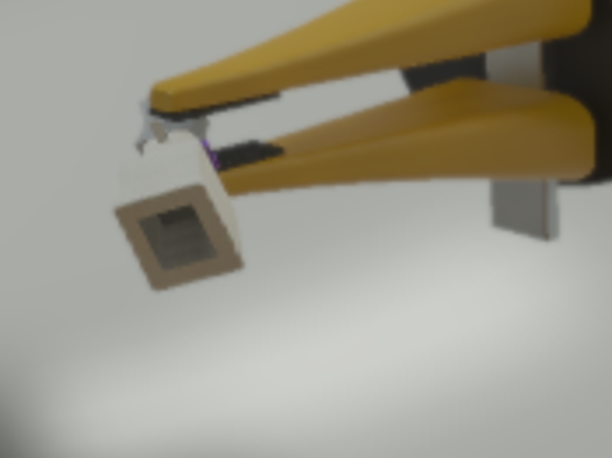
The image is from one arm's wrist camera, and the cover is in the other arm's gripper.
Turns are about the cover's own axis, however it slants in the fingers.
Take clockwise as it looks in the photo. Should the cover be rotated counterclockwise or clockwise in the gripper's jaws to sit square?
clockwise
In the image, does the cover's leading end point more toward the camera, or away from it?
toward
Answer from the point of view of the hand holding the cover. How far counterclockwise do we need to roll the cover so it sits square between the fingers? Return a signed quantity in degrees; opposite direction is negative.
23.2
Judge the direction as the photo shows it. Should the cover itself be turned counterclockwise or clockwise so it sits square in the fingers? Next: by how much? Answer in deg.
23.2° clockwise
